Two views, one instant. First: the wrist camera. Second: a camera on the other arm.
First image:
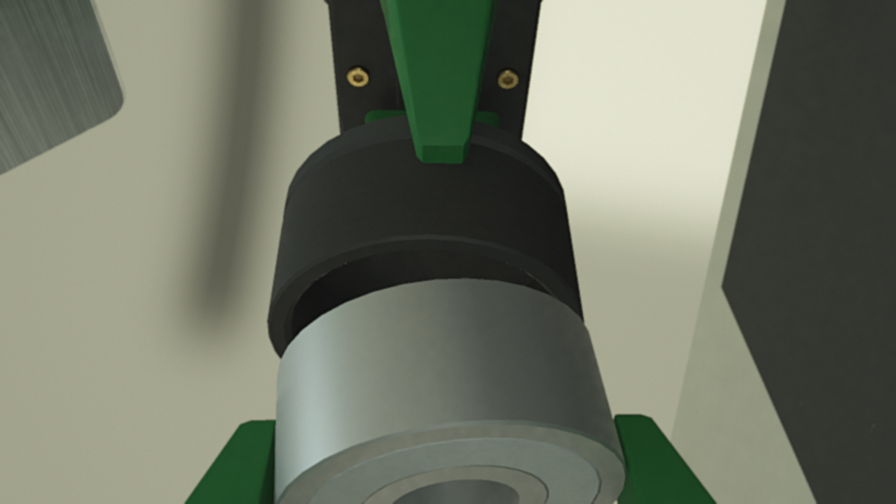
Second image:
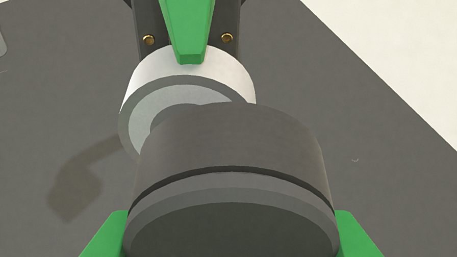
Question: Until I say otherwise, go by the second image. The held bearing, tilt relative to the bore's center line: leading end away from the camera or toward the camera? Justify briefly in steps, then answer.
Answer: Leading end at (188, 134)
10 mm back along its center line: (191, 111)
If it were straight, that would be at (190, 109)
The difference has a component of 2.5 px away from the camera
At about 2.55 px/mm, that's 2.5 / 2.55 = 1.0 mm
Its rear end leans asin(1.0 / 10) = 6° that way, so its leading end points toward the camera
So: Toward
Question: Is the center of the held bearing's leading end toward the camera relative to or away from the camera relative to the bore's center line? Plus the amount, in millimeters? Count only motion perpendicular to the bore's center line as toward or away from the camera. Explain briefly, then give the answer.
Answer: The second image: leading end at (188, 134), bore at (230, 168)
The first image: leading end at (437, 375), bore at (426, 339)
Let g be the gap along the axis, d the offset away from the second image's camera, and s the offset to the right in the second image
s ≈ -11.2 mm
In the second image it looks 9.1 mm out along the axis: 0.77 g - 0.63 d - 0.05 s = 9.1
In the first image it looks 1.3 mm across the axis (right is positive): 1.0 d + 0.05 s = 1.3
Solving: g = 12.6 mm, d = 1.9 mm
So: 1.9 mm away
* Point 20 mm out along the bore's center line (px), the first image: (426, 473)
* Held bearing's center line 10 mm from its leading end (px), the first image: (446, 452)
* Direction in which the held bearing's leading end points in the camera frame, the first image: [-0.12, -0.76, 0.64]
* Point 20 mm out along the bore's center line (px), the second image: (230, 112)
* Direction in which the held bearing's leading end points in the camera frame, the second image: [0.01, 0.63, -0.77]
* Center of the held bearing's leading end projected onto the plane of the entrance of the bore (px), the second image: (185, 171)
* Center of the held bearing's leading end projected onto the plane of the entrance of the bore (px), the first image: (436, 291)
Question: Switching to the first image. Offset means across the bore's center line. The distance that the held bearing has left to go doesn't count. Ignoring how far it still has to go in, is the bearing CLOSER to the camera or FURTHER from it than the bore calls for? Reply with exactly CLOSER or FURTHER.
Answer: CLOSER
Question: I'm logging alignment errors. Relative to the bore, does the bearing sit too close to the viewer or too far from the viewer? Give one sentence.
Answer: It sits too close to the viewer.
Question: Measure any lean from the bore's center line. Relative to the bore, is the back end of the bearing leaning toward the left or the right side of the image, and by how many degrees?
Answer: Toward the right side, 6 degrees
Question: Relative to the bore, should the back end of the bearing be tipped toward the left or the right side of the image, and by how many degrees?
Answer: Toward the left side, 6 degrees
